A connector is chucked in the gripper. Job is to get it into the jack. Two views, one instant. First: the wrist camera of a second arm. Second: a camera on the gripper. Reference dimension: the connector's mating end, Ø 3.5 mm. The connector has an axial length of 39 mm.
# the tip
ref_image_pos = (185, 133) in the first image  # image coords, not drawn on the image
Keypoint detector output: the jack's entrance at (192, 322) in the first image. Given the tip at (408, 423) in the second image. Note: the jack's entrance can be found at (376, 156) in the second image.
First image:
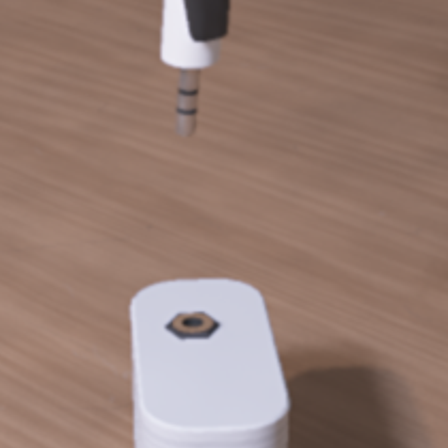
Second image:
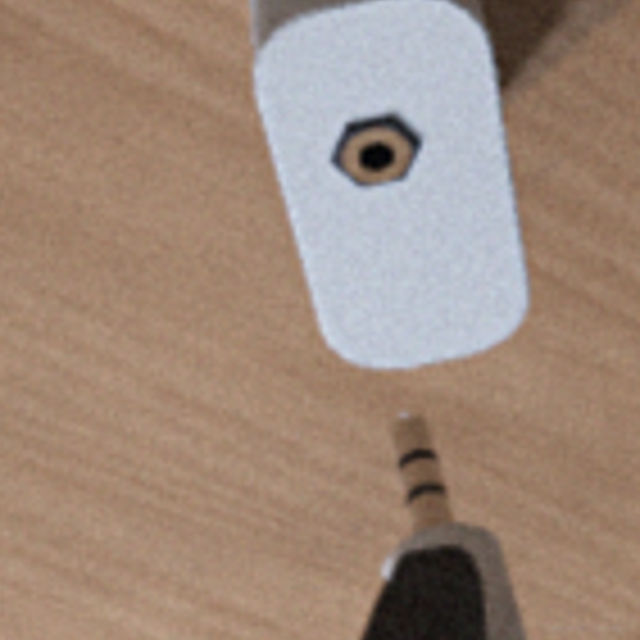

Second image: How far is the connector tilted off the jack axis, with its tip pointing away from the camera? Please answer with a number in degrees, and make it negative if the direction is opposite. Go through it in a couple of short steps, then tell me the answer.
Tip at (408, 423)
10 mm back along its center line: (432, 518)
If it were straight, that would be at (423, 517)
The difference has a component of 3.1 px away from the camera
At about 7.64 px/mm, that's 3.1 / 7.64 = 0.4 mm
Its rear end leans asin(0.4 / 10) = 2° that way, so its tip points toward the camera
=> -2

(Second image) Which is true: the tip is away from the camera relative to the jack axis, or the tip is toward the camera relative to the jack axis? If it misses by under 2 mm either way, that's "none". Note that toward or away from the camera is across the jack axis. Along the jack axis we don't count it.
none
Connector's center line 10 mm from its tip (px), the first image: (189, 79)
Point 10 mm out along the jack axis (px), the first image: (192, 274)
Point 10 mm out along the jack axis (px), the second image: (386, 217)
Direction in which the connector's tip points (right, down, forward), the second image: [-0.19, -0.61, 0.77]
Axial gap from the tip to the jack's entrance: 37.3 mm
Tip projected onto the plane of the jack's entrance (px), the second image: (365, 158)
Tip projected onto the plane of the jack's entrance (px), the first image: (186, 322)
